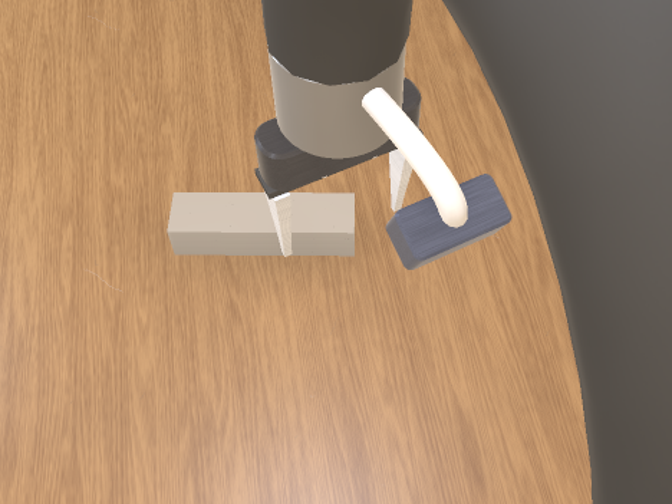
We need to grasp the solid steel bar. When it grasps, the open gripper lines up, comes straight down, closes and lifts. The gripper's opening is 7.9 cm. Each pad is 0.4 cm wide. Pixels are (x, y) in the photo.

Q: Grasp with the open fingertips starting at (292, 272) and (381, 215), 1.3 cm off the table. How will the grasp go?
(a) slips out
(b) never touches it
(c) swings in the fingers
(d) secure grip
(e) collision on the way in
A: a
